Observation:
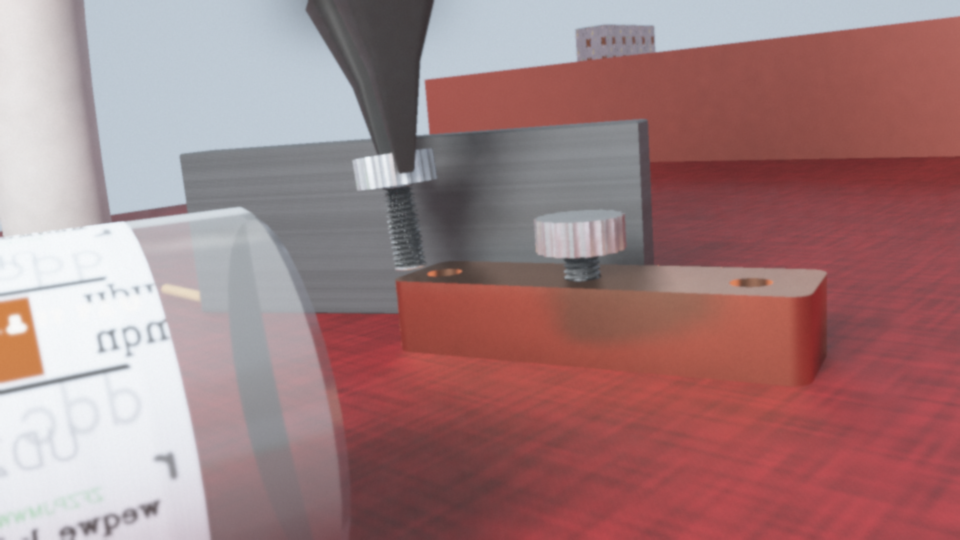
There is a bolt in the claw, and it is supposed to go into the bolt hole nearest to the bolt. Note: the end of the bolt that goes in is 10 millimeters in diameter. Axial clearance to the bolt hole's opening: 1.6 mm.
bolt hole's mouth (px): [444, 272]
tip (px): [410, 267]
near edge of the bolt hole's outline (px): [444, 275]
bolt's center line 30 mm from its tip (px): [395, 168]
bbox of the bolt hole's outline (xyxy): [427, 269, 461, 276]
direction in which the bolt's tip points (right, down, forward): [0.15, 0.98, 0.13]
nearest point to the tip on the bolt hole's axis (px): [443, 267]
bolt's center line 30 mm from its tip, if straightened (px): [401, 167]
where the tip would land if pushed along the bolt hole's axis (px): [411, 272]
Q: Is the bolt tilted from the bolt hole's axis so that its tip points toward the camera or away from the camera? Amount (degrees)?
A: toward, 4°
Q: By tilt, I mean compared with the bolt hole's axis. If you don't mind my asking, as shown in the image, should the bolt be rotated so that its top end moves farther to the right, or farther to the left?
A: Its top end should move 3° farther to the right.
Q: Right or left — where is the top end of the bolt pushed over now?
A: It is pushed over to the left.
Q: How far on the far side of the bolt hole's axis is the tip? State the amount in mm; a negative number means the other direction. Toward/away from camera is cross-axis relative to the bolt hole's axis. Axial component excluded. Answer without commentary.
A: 4.6
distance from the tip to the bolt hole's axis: 10.8 mm
